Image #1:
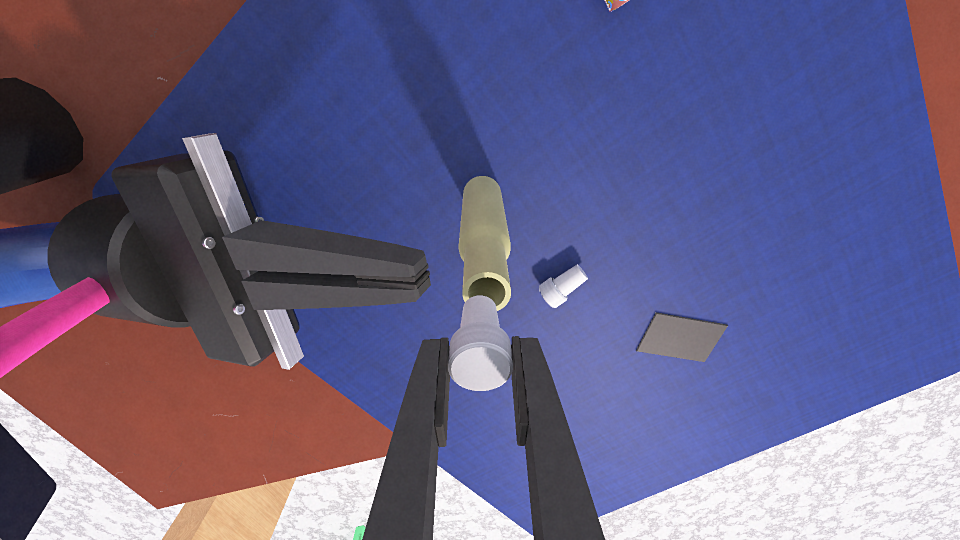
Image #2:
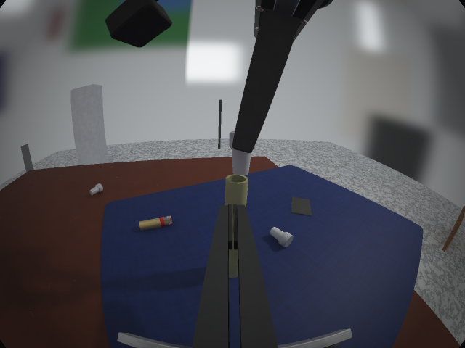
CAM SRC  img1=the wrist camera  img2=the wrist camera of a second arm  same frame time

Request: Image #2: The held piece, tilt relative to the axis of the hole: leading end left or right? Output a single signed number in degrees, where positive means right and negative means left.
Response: 0
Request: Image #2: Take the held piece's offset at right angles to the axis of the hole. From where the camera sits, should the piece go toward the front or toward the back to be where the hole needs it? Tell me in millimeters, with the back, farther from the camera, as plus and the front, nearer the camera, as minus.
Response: +2.8 mm
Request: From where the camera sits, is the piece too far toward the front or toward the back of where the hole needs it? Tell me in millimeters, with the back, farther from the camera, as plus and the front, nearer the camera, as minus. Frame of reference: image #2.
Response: -2.8 mm
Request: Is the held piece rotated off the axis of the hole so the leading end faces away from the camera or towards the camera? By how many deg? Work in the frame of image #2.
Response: 0 degrees
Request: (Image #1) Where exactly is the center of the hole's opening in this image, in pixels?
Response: (486, 293)
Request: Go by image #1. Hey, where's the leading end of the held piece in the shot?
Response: (479, 309)
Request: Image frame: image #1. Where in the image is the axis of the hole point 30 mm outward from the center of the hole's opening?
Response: (489, 347)
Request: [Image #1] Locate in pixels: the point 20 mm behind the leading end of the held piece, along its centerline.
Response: (480, 346)
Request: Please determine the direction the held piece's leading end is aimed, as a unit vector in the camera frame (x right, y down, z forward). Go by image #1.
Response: [-0.01, -0.49, 0.87]
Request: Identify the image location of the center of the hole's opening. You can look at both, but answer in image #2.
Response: (237, 178)
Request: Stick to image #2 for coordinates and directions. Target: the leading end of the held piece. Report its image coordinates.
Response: (240, 172)
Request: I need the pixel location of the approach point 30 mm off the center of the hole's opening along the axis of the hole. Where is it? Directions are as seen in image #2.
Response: (239, 141)
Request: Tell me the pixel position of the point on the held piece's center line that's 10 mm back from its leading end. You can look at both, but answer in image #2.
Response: (241, 159)
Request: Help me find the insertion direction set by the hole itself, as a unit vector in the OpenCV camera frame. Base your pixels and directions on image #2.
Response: [-0.04, 0.93, 0.38]
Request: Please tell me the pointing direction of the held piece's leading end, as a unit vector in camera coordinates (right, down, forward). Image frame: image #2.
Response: [-0.04, 0.93, 0.38]
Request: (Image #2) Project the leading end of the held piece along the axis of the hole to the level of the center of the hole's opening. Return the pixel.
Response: (240, 180)
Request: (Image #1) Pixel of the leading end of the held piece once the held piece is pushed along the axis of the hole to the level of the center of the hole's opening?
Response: (479, 299)
